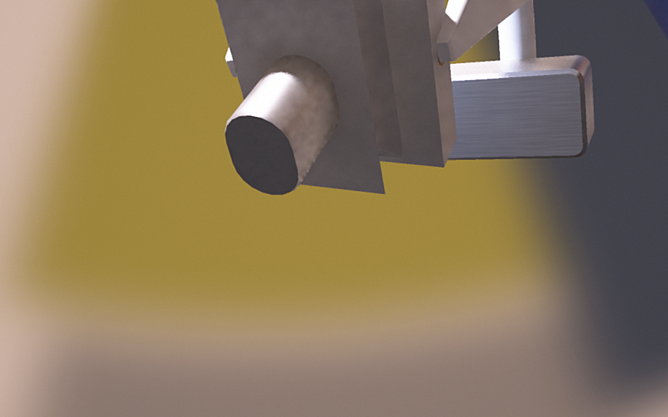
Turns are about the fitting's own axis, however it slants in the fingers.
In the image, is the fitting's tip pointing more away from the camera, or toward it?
toward
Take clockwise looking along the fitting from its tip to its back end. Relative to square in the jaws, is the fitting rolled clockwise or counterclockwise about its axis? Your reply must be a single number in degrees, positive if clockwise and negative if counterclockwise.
6.9
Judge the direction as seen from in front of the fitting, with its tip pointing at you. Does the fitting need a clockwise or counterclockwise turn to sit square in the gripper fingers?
counterclockwise
